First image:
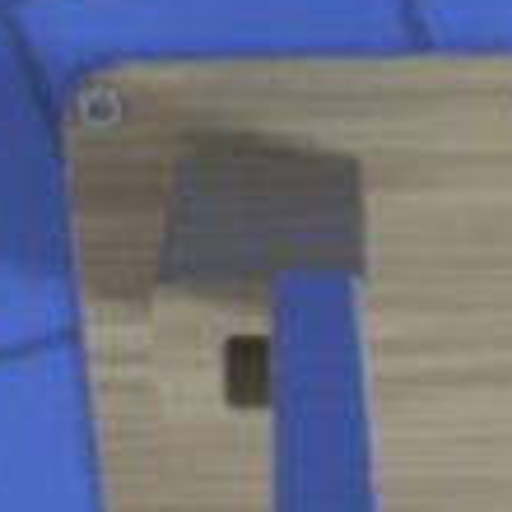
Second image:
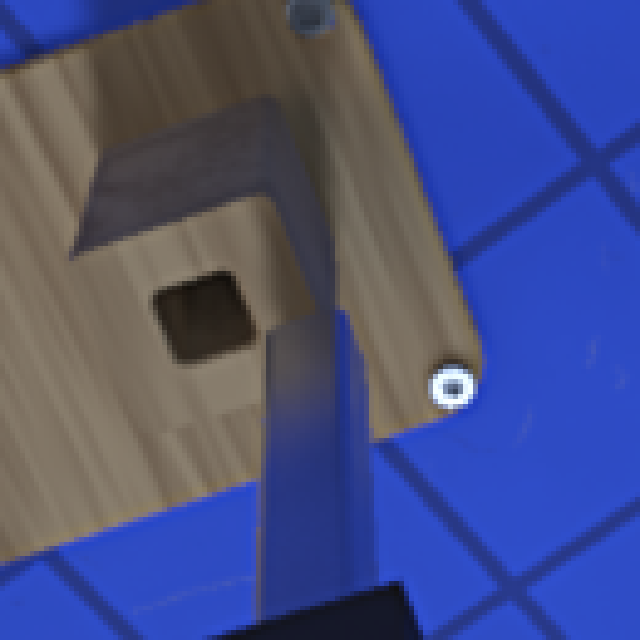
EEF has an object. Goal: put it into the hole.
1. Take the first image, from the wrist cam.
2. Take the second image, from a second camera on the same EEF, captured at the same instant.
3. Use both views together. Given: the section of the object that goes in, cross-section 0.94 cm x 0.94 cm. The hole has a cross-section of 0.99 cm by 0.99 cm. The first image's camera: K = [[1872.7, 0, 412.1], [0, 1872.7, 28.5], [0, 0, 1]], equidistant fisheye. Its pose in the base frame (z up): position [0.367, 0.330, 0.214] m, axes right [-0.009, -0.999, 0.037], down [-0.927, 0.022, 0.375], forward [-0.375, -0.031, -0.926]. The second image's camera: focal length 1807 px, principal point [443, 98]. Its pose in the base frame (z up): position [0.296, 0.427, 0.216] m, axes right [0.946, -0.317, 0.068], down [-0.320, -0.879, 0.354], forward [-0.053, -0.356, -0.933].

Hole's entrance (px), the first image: [264, 373]
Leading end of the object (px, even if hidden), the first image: [314, 306]
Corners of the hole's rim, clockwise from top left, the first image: [218, 337], [306, 335], [309, 409], [223, 410]
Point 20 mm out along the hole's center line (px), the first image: [258, 476]
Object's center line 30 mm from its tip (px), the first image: [322, 467]
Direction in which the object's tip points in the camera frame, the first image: [-0.07, -0.38, 0.92]
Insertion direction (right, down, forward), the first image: [-0.04, -0.37, 0.93]
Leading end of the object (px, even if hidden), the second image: [316, 349]
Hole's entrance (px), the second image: [204, 318]
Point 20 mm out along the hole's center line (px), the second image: [194, 409]
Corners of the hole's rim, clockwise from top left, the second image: [146, 295], [230, 267], [261, 341], [179, 368]
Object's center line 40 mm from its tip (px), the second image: [318, 574]
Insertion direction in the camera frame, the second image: [-0.07, -0.35, 0.93]
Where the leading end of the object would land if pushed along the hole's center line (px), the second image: [316, 333]
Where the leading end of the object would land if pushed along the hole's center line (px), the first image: [315, 288]
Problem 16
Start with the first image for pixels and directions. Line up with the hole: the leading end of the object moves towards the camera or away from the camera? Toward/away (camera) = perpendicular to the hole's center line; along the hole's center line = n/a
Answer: Away
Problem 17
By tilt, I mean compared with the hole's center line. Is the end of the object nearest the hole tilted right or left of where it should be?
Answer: left
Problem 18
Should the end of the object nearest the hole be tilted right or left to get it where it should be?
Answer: right
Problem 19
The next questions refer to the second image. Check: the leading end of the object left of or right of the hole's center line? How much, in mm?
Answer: Right, 12.6 mm
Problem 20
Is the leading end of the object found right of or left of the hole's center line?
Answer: Right
